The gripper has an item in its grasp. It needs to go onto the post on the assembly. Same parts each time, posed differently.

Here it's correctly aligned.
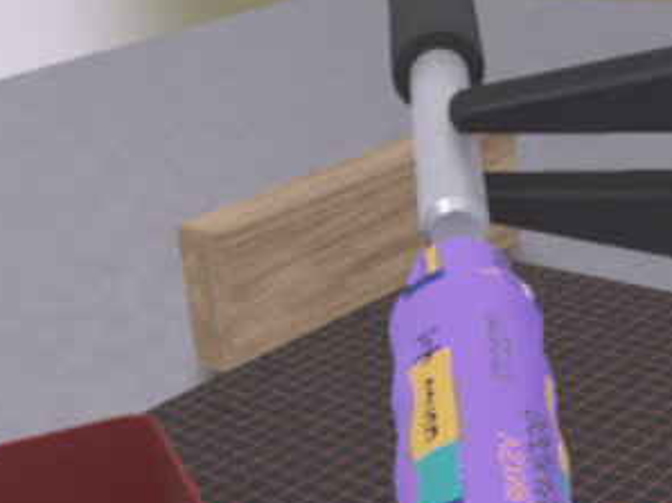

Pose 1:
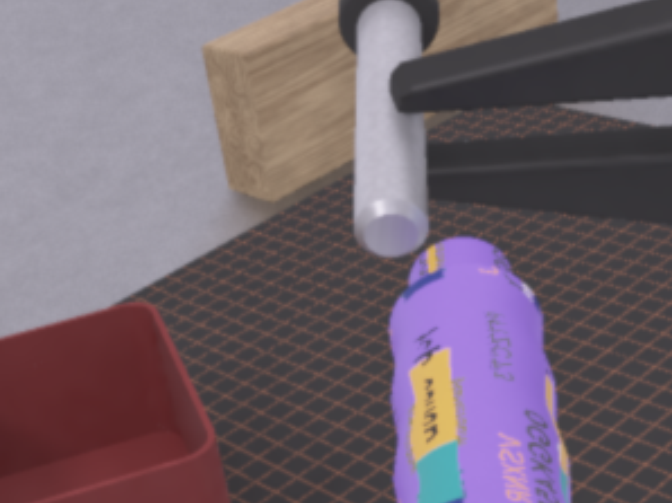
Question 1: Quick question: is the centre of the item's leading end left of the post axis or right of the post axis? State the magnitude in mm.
10.3 mm right
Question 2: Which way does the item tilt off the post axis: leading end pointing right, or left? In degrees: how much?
1° left
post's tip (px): (391, 235)
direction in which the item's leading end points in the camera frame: [0.04, -0.62, 0.78]

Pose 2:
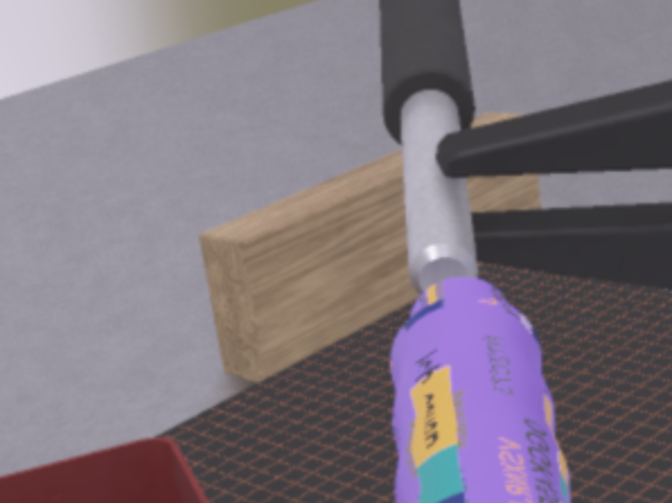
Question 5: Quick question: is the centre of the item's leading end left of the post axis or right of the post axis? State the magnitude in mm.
2.0 mm right
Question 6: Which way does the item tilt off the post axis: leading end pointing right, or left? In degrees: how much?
1° left
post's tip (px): (443, 278)
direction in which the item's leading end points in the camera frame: [0.04, -0.53, 0.85]

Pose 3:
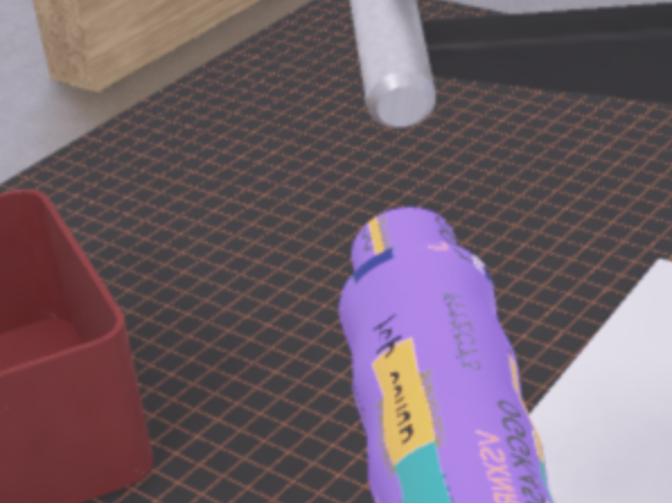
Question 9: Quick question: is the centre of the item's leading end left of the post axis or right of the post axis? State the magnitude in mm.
3.8 mm left
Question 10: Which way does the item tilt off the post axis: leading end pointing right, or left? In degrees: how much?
3° left
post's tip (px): (402, 106)
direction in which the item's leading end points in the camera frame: [-0.09, -0.69, 0.72]

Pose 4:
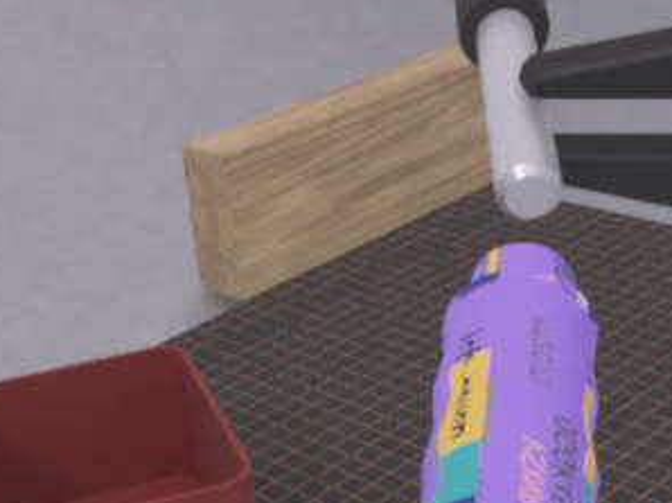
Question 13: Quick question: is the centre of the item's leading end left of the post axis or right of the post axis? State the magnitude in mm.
3.1 mm left
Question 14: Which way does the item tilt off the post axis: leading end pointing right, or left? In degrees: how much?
6° right
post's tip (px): (529, 196)
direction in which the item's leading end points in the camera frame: [0.17, -0.61, 0.77]

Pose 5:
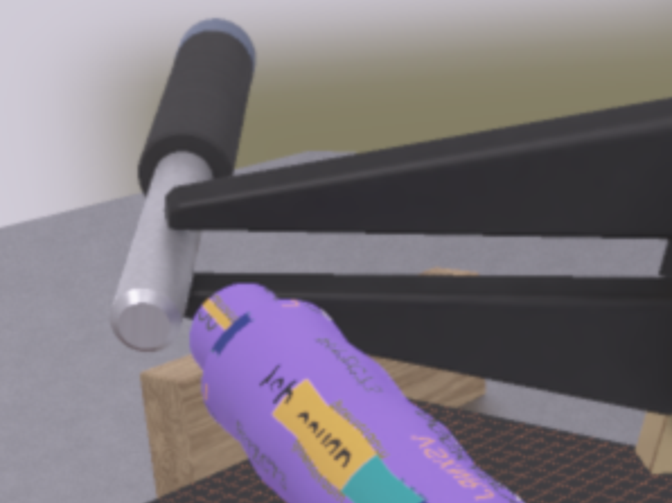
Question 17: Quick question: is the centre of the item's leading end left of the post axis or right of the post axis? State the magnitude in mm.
13.9 mm right
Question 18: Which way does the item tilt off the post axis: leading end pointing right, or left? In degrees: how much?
28° left
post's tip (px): (144, 325)
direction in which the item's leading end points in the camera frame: [-0.44, -0.49, 0.75]

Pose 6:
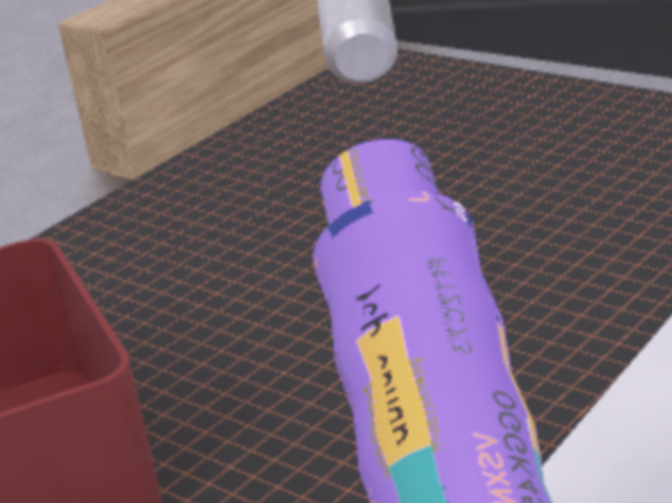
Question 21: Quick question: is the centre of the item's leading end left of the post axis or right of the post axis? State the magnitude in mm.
0.8 mm left
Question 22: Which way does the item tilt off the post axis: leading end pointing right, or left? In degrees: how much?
4° left
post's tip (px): (361, 57)
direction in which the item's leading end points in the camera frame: [-0.16, -0.83, 0.53]

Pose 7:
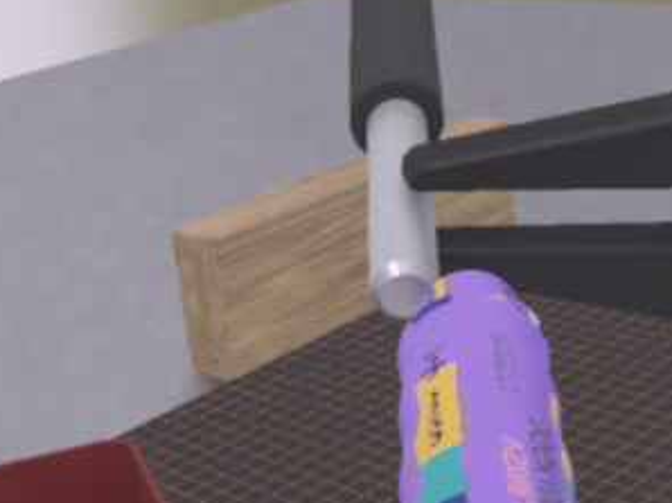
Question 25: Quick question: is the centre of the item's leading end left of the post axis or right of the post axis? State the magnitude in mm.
9.7 mm right
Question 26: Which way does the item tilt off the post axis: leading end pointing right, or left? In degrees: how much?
1° right
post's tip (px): (405, 295)
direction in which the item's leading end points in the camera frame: [0.06, -0.54, 0.84]
